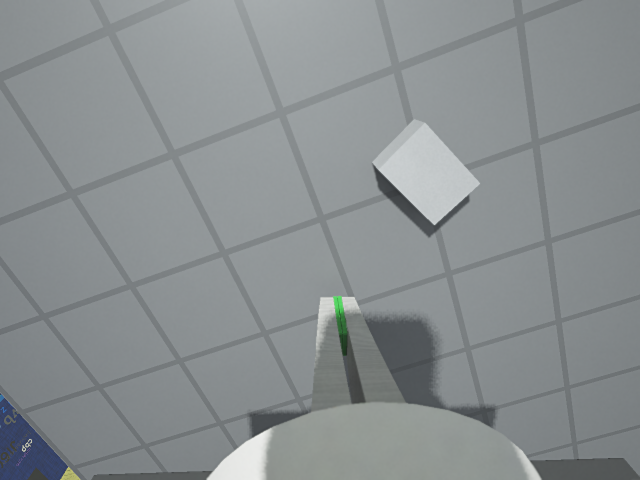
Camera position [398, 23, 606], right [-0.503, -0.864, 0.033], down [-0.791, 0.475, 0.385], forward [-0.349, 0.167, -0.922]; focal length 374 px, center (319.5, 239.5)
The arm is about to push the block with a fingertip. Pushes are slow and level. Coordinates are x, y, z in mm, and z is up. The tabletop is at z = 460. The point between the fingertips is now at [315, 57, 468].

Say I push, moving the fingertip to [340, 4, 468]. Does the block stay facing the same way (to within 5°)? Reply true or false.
false

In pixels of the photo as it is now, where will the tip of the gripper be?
[425, 197]

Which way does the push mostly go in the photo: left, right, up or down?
up

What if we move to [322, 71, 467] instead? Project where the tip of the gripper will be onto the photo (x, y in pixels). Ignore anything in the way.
[300, 307]
